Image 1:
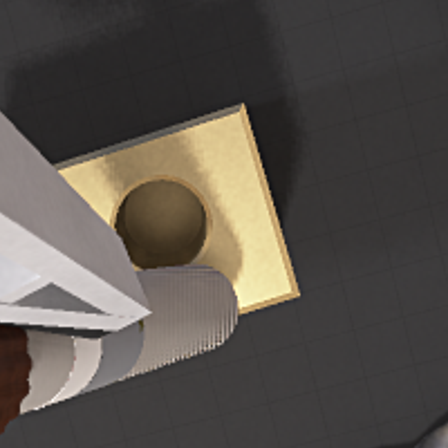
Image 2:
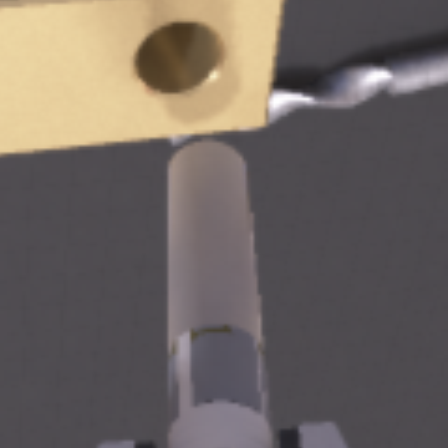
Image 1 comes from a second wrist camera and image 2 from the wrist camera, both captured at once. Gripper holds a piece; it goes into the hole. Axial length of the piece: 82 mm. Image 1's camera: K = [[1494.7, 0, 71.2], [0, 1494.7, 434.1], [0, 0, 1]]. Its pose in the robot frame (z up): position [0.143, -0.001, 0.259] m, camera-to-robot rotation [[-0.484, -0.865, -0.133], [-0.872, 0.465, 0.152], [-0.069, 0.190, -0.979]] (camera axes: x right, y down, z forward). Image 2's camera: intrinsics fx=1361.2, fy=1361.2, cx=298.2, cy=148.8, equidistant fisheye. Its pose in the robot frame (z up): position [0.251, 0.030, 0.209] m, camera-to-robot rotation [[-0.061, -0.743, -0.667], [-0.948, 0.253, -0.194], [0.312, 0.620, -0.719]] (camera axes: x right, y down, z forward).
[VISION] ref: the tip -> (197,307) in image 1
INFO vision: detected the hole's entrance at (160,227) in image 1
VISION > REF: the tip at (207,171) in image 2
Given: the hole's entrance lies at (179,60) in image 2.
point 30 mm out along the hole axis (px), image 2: (238,199)
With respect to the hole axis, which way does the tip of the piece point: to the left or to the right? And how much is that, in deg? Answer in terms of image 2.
right, 11 degrees
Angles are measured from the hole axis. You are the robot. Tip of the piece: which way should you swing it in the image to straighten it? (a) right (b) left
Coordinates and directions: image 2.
b
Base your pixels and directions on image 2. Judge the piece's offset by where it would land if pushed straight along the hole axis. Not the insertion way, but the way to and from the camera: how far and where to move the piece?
10 mm closer to the camera
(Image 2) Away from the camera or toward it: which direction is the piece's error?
Away from the camera.
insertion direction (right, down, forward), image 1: [0.07, -0.19, 0.98]
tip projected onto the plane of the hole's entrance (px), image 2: (185,118)
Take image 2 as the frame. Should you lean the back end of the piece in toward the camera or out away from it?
away
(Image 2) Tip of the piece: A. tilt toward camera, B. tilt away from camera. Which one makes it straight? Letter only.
A
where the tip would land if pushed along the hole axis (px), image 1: (196,298)
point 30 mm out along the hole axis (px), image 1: (158,241)
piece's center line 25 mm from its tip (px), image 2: (212,280)
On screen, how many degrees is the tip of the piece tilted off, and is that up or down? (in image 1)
2°, down
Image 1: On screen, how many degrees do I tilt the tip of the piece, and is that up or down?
2°, up
